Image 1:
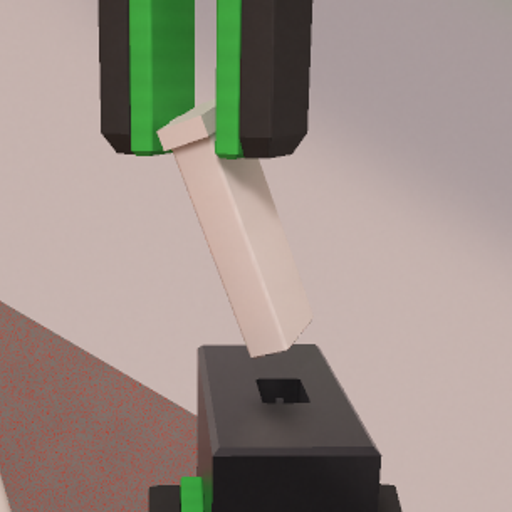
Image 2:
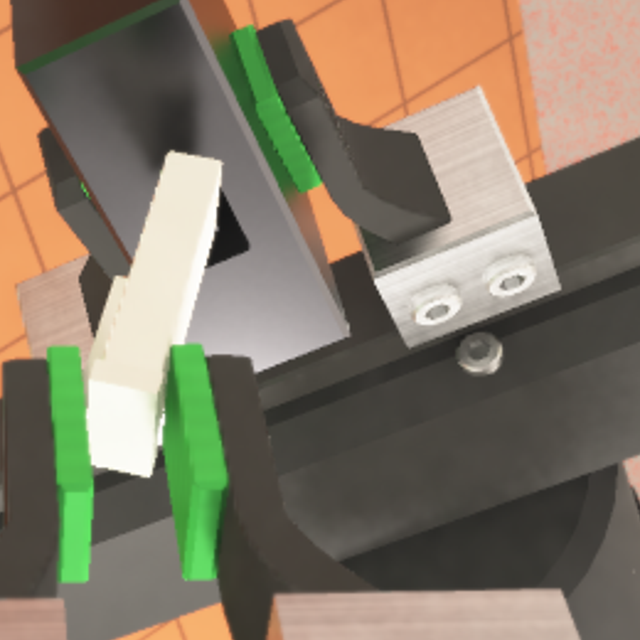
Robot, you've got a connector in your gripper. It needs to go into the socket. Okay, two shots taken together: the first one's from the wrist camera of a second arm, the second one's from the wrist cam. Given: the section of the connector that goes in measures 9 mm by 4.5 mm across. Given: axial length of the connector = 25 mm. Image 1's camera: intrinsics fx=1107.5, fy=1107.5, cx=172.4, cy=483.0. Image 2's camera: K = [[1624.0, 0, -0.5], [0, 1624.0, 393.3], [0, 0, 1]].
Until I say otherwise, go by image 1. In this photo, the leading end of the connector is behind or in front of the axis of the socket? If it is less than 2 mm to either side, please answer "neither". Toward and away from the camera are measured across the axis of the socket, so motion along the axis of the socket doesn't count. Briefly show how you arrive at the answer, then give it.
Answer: Image 1: tip at x=283, y=338, socket at x=282, y=390
Image 2: tip at x=191, y=192, socket at x=207, y=221
Let g be the gap along the axis, d the offset away from image 1's camera, and s the offset to the right in image 1
s ≈ 0.0 mm
In image 1 it looks 5.5 mm out along the axis: 0.96 g + 0.27 d = 5.5
In image 2 it looks -2.6 mm out along the axis: 0.59 g - 0.8 d - 0.09 s = -2.6
Solving: g = 4.0 mm, d = 6.2 mm
So: Behind
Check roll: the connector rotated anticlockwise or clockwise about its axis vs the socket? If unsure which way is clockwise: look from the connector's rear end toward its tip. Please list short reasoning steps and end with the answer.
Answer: Across its tip, its midline runs from x=265, y=342 to x=302, y=334
Matched to the socket, that would run from x=263, y=346 to x=303, y=331
So it's rolled about 28° clockwise
So: Clockwise
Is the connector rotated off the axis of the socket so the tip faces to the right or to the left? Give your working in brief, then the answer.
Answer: Tip at x=283, y=338
20 mm back along its center line: x=218, y=158
If it were straight, that would be at x=290, y=143
The difference has a component of 71.4 px to the left
At about 10.0 px/mm, that's 71.4 / 10.0 = 7.1 mm
Its rear end leans asin(7.1 / 20) = 21° that way, so its tip points to the right
So: Right
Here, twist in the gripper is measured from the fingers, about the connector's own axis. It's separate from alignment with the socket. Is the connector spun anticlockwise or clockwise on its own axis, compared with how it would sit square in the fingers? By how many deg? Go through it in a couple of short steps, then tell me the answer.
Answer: Across its tip, its midline runs from x=265, y=342 to x=302, y=334
Square in the fingers, that would run from x=265, y=342 to x=302, y=335
So it's rolled about 2° anticlockwise
So: 2° anticlockwise
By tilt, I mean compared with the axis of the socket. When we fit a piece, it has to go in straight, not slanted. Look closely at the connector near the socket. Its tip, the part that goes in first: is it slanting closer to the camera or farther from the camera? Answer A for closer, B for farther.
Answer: B
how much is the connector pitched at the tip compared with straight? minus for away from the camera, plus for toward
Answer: -5°
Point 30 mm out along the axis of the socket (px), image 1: x=292, y=80
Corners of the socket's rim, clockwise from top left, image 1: x=255, y=378, x=300, y=378, x=311, y=403, x=262, y=403
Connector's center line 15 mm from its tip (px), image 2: x=151, y=328
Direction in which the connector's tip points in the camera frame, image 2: [0.28, -0.77, 0.57]
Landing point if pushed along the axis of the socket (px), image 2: x=186, y=166
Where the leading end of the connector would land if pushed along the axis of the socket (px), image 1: x=282, y=375
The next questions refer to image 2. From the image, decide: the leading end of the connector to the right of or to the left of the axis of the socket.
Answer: Left
